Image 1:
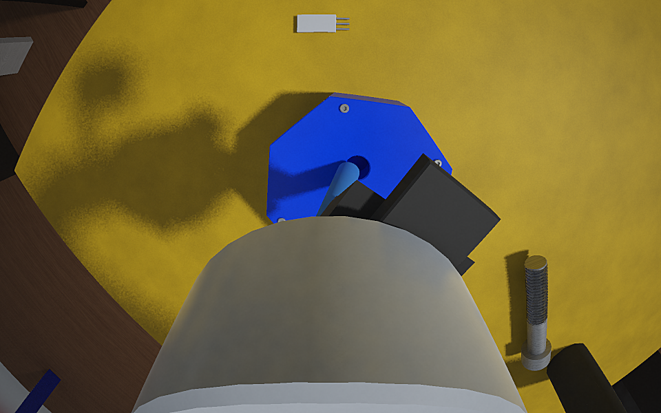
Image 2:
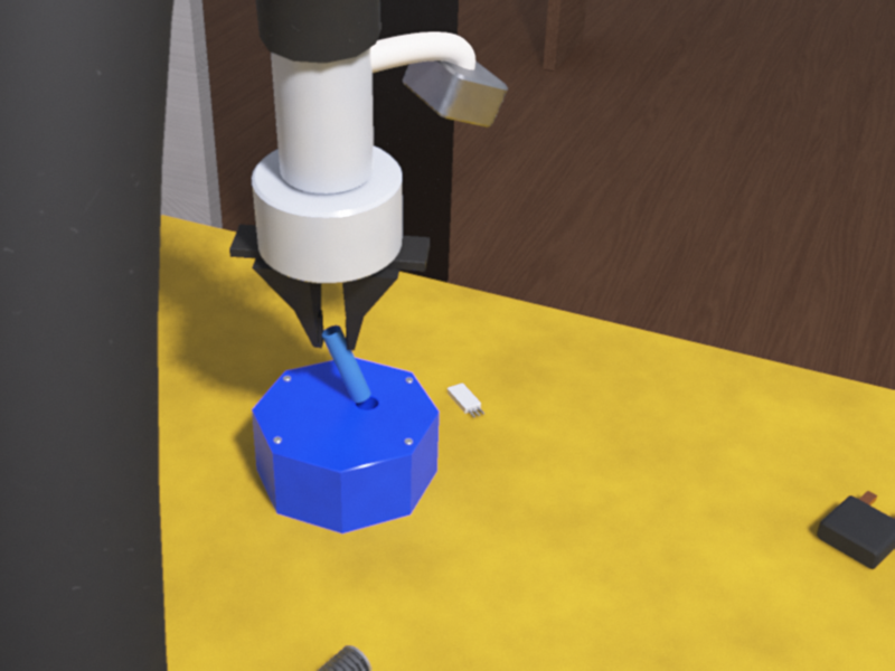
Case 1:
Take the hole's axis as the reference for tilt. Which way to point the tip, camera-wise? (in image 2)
Away from the camera.
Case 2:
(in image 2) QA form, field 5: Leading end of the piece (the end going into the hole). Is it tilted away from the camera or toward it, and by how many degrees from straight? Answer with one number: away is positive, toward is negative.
-3°
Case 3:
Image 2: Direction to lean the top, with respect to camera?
Toward the camera.
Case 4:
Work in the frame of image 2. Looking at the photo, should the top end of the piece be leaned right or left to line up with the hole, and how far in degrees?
Right, 20°
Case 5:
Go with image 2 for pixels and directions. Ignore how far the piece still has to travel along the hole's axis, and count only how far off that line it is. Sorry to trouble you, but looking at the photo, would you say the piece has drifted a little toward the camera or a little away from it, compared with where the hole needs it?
away
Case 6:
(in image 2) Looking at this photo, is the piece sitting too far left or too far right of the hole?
It's sitting too far left.
